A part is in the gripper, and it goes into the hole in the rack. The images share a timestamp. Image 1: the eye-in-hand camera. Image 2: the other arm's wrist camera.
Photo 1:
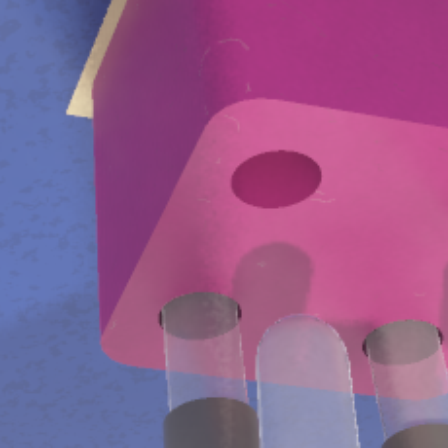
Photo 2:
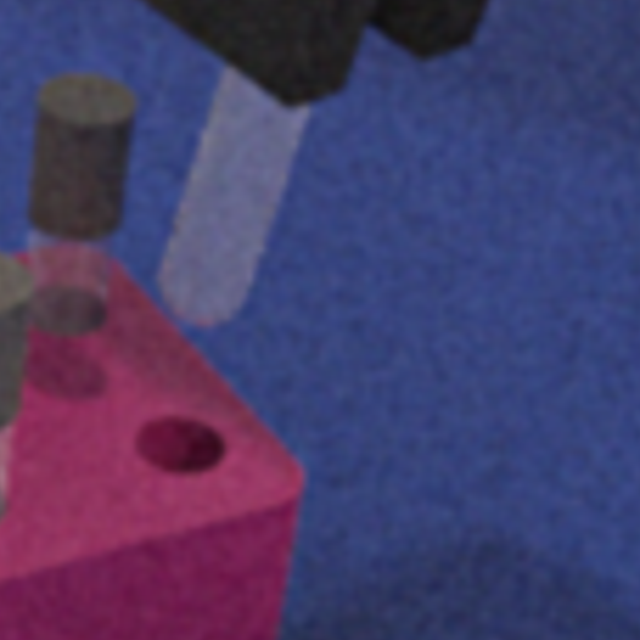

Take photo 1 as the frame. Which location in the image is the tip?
(299, 325)
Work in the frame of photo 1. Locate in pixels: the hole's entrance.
(276, 179)
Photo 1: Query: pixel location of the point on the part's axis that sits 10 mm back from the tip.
(307, 423)
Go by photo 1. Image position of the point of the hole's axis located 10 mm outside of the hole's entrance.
(290, 266)
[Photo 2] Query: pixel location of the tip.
(192, 314)
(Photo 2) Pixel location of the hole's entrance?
(180, 445)
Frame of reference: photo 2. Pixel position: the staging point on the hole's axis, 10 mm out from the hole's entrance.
(191, 365)
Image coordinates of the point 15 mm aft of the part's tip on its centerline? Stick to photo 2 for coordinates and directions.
(233, 191)
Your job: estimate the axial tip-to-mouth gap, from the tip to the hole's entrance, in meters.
0.0158 m
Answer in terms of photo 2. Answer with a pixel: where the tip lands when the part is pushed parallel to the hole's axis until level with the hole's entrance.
(175, 442)
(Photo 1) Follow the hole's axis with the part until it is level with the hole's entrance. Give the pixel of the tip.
(276, 183)
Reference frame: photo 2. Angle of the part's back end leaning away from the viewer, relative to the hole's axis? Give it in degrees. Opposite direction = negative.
-1
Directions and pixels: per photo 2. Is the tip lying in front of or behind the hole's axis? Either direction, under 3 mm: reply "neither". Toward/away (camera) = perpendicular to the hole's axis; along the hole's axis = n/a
neither
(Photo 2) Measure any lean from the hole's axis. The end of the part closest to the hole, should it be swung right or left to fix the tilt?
It should be swung right.
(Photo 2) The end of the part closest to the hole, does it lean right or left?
It leans left.
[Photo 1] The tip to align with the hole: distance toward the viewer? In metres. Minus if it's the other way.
+0.0006
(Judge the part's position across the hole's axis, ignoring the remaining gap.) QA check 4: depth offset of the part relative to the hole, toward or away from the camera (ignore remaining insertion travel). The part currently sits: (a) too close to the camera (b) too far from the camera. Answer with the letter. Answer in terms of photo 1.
b
